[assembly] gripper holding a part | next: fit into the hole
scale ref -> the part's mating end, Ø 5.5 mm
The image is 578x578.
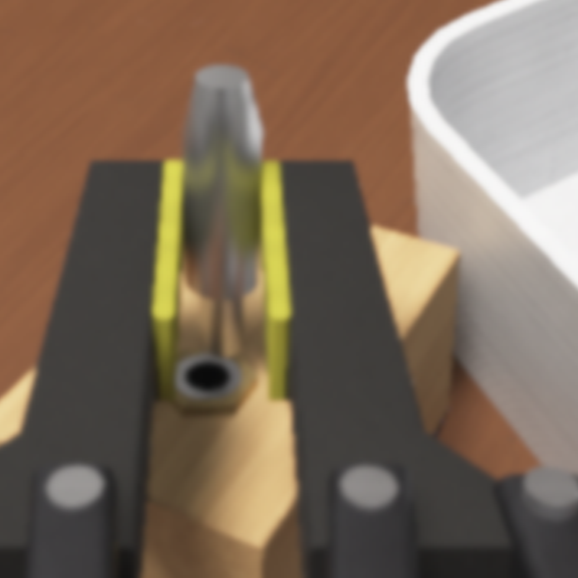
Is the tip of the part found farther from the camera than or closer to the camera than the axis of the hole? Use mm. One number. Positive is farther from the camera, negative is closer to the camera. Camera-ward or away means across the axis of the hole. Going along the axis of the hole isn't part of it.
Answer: 2.3
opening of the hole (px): (207, 376)
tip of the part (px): (221, 349)
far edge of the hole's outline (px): (207, 361)
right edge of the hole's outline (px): (231, 376)
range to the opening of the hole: 18.0 cm
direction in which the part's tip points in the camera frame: [0.00, 0.93, 0.37]
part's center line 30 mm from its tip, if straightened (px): (221, 145)
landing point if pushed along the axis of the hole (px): (221, 365)
